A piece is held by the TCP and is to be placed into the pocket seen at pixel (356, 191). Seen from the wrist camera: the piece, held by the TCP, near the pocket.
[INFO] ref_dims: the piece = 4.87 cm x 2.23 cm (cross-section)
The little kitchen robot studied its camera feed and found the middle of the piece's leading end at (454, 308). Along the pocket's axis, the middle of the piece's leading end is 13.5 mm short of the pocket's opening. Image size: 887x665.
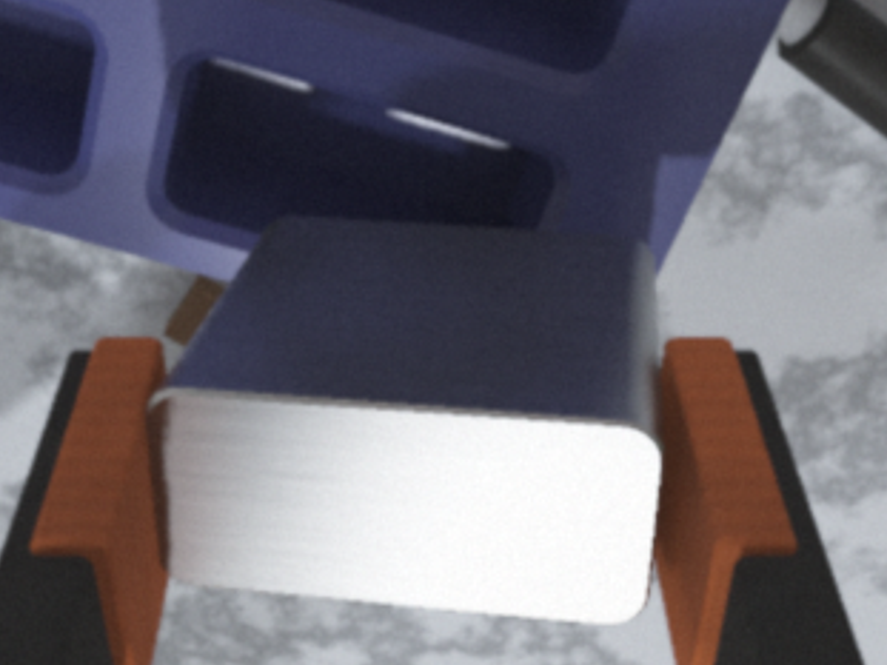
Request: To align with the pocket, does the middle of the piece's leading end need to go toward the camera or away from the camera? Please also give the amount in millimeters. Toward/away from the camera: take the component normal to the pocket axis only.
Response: Toward, 7.9 mm
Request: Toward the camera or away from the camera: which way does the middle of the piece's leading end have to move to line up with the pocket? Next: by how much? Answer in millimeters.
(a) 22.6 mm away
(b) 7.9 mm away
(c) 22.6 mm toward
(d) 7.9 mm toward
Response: d
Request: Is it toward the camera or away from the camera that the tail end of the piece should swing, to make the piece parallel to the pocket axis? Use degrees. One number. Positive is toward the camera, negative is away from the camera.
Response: -9
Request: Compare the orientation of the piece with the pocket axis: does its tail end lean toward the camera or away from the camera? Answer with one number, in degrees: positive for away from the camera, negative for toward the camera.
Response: -9
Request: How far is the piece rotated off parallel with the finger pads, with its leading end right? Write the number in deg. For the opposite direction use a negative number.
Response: 8
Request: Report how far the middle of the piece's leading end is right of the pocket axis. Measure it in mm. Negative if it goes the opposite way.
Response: 13.8
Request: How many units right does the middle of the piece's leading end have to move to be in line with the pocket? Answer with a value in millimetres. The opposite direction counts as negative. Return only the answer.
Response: -13.8
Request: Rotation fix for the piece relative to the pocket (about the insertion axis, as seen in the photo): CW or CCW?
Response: CW
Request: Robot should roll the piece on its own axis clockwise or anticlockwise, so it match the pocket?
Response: clockwise
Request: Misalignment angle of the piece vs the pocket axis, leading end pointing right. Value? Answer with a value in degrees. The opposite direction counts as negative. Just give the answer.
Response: 6
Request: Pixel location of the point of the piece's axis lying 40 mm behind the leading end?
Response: (410, 464)
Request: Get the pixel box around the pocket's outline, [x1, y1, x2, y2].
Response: [155, 56, 565, 311]
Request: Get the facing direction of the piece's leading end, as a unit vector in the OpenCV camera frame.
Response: [0.14, -0.46, 0.88]
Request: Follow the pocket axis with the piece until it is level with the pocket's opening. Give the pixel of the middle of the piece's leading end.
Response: (456, 253)
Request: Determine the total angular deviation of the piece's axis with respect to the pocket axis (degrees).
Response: 11°
